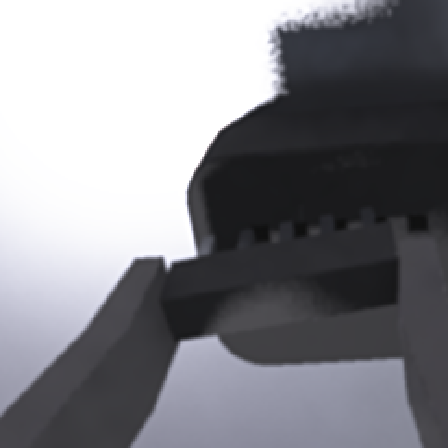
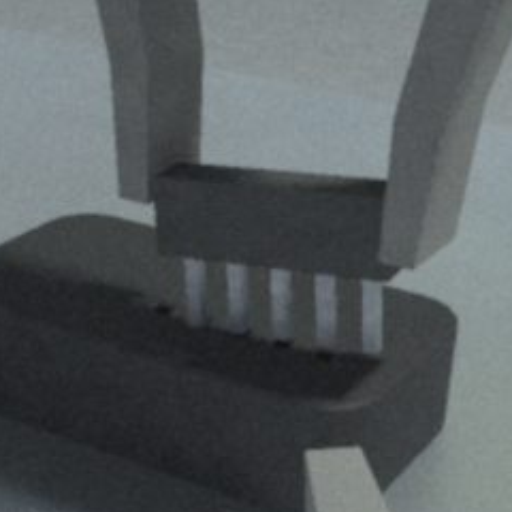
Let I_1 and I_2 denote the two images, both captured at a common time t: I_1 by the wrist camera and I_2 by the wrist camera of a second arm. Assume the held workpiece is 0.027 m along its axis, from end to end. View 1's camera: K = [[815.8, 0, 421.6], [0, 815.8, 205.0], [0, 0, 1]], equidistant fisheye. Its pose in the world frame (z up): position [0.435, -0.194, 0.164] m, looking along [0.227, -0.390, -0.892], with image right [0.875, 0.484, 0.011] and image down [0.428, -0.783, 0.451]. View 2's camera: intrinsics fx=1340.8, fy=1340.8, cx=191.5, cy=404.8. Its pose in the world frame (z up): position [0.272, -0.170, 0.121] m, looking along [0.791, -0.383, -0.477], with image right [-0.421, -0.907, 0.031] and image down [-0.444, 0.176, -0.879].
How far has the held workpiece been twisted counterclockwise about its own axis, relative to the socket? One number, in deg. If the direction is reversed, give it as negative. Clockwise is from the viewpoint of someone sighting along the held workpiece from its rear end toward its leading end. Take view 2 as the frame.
4

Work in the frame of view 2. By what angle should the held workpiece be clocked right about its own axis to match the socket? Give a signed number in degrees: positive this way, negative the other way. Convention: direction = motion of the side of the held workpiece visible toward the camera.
-4

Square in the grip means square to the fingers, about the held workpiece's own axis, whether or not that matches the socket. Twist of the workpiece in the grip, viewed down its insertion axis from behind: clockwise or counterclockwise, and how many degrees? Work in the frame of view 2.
Counterclockwise 4°

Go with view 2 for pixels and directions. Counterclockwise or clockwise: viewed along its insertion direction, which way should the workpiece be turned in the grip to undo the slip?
It should be turned clockwise in the grip.

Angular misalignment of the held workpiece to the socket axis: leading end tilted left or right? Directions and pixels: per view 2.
Right

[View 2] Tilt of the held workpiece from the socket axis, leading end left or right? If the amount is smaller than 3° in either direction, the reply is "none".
Right

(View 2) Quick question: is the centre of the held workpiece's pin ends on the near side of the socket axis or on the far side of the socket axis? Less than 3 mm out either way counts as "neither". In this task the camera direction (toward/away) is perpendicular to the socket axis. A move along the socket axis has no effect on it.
Near side

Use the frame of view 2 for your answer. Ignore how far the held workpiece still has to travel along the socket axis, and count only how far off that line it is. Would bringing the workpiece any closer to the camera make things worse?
Yes

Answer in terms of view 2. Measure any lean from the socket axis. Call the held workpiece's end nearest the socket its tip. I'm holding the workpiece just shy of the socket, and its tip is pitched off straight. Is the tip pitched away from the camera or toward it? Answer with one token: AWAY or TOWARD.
TOWARD

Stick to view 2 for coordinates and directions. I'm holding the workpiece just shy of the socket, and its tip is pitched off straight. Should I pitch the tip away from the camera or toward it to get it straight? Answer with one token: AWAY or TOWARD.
AWAY
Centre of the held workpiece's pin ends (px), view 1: [287, 227]
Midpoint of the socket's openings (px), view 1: [338, 229]
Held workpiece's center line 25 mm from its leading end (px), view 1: [282, 295]
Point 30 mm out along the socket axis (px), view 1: [324, 314]
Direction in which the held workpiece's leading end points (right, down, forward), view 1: [-0.11, -0.43, 0.89]
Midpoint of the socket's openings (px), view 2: [239, 329]
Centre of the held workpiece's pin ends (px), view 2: [282, 336]
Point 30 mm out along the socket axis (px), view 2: [248, 163]
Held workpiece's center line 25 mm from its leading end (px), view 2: [277, 193]
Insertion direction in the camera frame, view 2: [-0.03, 0.88, 0.48]
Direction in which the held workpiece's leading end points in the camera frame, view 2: [0.06, 0.90, 0.43]
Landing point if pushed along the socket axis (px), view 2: [281, 348]
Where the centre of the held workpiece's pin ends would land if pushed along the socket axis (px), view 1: [288, 222]

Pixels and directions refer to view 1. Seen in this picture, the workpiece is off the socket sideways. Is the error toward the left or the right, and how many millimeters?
Toward the left, 10 mm

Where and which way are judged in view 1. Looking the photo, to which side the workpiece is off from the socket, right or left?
Left
